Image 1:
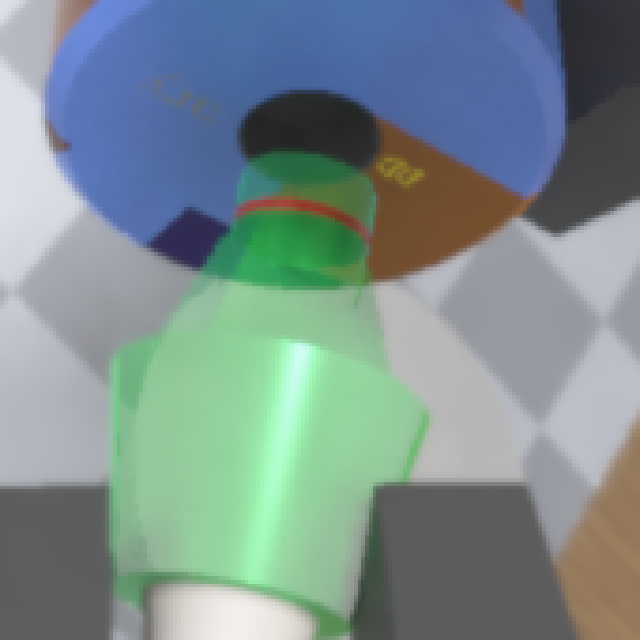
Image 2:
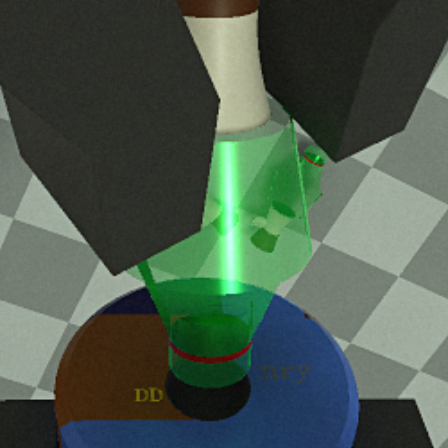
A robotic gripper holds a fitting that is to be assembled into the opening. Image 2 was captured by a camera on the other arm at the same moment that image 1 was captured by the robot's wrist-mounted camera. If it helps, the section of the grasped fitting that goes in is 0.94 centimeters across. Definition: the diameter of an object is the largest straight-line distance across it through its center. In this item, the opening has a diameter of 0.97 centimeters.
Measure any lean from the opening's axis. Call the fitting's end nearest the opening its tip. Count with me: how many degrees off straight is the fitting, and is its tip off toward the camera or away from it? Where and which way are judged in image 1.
15 degrees, toward the camera.

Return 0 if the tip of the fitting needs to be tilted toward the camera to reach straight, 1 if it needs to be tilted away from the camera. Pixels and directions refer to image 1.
1

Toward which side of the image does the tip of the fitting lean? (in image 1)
Right

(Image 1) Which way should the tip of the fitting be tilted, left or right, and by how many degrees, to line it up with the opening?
Left, 9 degrees
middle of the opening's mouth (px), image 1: [310, 139]
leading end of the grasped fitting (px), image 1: [309, 182]
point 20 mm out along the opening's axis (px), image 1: [306, 371]
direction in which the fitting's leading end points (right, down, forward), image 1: [0.20, -0.96, 0.22]
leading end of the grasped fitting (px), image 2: [209, 365]
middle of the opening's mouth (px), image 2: [207, 386]
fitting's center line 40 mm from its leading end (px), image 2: [212, 22]
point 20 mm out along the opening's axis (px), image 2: [220, 269]
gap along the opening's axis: 4 mm
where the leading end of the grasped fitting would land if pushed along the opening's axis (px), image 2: [207, 385]
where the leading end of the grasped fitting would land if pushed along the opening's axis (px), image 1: [310, 139]
